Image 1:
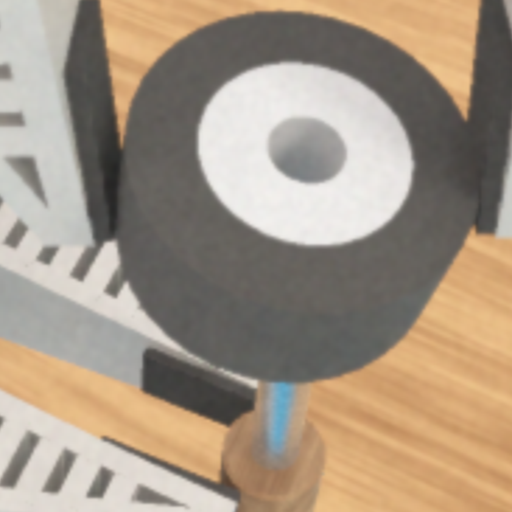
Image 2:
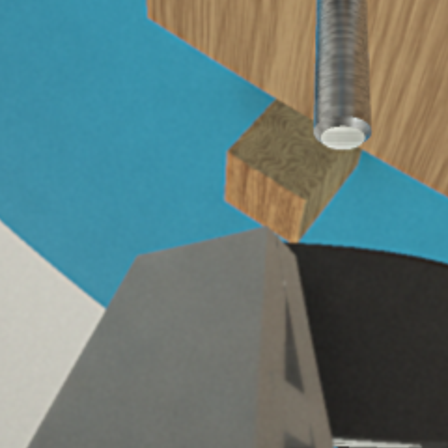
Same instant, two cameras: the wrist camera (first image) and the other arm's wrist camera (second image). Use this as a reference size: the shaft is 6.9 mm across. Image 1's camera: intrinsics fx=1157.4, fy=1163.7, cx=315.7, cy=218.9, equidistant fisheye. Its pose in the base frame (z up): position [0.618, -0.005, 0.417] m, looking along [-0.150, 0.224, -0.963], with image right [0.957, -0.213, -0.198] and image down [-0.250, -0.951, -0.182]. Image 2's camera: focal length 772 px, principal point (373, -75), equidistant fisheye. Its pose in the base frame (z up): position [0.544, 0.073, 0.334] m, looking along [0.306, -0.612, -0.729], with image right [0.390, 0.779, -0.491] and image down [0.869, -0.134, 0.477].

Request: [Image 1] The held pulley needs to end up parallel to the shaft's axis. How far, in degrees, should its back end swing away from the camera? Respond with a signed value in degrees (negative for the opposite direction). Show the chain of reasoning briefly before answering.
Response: If it were straight, the held pulley would be seen about 38° from end-on
It's seen about 32° from end-on
Its back end leans 38 - 32 = 6° nearer to the camera, so its leading end points further from the camera
Answer: +6
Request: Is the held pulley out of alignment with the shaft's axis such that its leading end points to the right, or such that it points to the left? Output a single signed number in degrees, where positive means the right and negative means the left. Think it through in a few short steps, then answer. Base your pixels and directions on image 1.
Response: Leading end at (277, 235)
10 mm back along its center line: (295, 183)
If it were straight, that would be at (284, 173)
The difference has a component of 11.7 px to the right
At about 10.31 px/mm, that's 11.7 / 10.31 = 1.1 mm
Its back end leans asin(1.1 / 10) = 6° that way, so its leading end points to the left
Answer: -6
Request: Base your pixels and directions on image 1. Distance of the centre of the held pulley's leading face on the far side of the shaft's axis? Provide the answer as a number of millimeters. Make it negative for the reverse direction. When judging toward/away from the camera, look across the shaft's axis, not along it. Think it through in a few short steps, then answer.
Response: Image 1: leading end at (277, 235), shaft at (292, 333)
Image 2: leading end at (325, 288), shaft at (342, 138)
Let g be the gap along the axis, d the offset away from image 1's camera, and s the offset to the right in image 1
s ≈ -3.1 mm
In image 1 it looks 9.8 mm out along the axis: 0.54 g + 0.84 d + 0.02 s = 9.8
In image 2 it looks 15.5 mm out along the axis: 0.85 g - 0.13 d + 0.52 s = 15.5
Solving: g = 20.0 mm, d = -1.1 mm
Answer: -1.1
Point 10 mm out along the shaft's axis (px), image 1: (299, 285)
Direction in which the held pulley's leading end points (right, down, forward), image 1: [-0.20, 0.51, 0.83]
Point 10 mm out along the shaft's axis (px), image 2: (343, 213)
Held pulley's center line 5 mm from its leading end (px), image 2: (321, 335)
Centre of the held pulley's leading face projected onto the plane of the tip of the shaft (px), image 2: (325, 125)
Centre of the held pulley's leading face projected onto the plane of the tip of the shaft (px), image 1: (265, 338)
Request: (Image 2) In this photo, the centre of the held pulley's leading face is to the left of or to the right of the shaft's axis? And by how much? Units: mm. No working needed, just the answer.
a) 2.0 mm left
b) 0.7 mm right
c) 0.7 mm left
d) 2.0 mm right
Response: a
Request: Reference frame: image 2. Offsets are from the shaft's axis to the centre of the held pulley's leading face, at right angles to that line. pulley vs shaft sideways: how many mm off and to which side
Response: 2.0 mm, left
